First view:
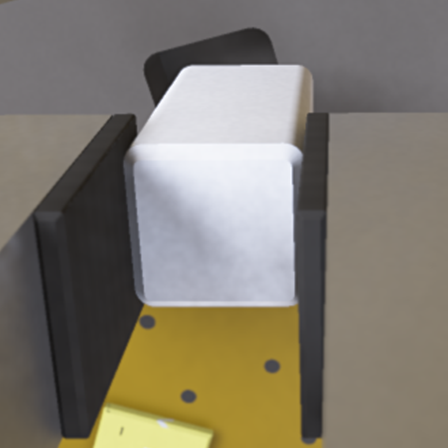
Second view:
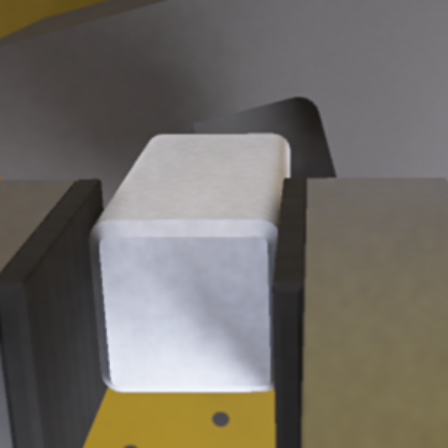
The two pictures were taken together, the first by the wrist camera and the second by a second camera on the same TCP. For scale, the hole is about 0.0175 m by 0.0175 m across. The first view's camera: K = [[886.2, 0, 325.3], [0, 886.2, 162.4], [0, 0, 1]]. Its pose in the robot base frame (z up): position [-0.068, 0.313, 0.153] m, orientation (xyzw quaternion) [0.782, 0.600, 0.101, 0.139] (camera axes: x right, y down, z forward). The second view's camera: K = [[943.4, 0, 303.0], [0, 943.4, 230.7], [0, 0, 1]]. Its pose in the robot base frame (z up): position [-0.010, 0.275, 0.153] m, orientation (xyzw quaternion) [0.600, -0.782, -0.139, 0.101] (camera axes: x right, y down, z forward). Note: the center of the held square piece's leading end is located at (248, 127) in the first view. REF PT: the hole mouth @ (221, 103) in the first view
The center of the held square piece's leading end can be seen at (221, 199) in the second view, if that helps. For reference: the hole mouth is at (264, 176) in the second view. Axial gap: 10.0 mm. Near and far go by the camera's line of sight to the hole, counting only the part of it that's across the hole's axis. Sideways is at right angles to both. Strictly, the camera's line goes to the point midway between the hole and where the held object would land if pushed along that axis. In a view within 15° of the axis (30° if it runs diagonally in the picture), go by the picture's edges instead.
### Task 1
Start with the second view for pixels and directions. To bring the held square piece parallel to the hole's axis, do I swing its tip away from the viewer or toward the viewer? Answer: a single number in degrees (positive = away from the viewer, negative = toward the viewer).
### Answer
0
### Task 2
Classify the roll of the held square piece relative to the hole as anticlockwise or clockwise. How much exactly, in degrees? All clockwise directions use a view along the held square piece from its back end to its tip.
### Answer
clockwise, 15°
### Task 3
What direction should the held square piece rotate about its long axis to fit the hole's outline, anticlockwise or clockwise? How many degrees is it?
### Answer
anticlockwise, 15°
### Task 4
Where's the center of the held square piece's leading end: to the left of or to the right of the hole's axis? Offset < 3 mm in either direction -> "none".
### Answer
left
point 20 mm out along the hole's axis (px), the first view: (200, 152)
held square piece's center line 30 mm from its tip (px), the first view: (218, 226)
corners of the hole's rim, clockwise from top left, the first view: (137, 57), (266, 22), (302, 147), (179, 178)
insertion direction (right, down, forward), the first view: [0.01, -0.34, 0.94]
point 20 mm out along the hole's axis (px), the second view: (255, 230)
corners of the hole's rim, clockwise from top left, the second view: (176, 128), (313, 91), (349, 223), (217, 256)
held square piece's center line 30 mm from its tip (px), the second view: (189, 307)
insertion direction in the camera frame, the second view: [0.01, -0.34, 0.94]
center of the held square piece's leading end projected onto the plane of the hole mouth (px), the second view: (228, 174)
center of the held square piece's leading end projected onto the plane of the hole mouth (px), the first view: (255, 104)
